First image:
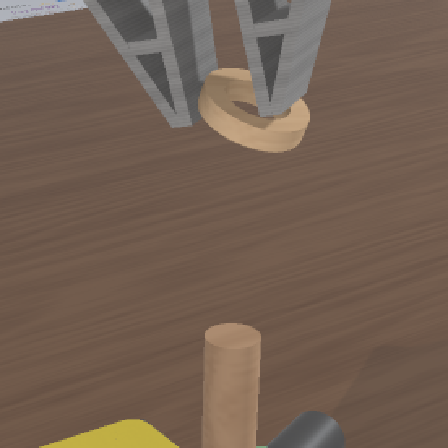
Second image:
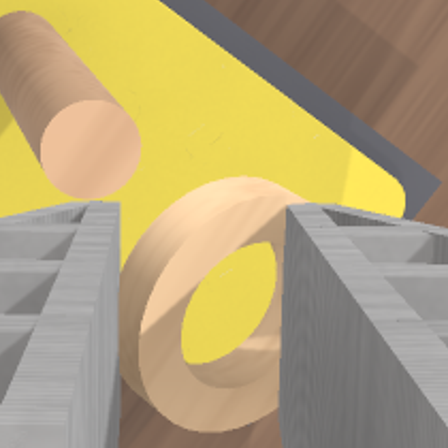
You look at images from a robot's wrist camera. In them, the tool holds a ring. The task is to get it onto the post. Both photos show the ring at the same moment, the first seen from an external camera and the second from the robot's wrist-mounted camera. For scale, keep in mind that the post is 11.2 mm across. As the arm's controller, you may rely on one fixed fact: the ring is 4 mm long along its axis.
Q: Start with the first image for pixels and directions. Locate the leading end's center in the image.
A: (249, 120)
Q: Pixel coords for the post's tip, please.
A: (232, 335)
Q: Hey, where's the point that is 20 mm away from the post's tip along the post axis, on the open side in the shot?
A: (235, 241)
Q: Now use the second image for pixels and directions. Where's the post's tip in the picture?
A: (91, 150)
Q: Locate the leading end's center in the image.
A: (214, 293)
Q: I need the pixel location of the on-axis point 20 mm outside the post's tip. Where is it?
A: (130, 205)
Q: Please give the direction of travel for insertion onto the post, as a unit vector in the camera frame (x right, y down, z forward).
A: [-0.18, -0.32, 0.93]
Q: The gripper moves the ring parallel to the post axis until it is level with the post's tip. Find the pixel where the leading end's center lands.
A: (106, 148)
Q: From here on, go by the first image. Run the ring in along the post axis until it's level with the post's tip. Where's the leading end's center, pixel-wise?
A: (241, 336)
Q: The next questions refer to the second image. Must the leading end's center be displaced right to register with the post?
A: no
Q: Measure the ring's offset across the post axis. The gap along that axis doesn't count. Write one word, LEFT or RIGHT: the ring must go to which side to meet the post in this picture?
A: LEFT
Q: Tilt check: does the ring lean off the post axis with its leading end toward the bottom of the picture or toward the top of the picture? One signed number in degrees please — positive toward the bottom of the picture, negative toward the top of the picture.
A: -5
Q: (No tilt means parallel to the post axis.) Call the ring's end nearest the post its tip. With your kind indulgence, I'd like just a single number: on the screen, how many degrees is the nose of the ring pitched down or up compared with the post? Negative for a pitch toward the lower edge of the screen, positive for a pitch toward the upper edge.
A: +5°
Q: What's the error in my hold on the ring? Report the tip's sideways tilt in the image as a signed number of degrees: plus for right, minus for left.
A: -20°
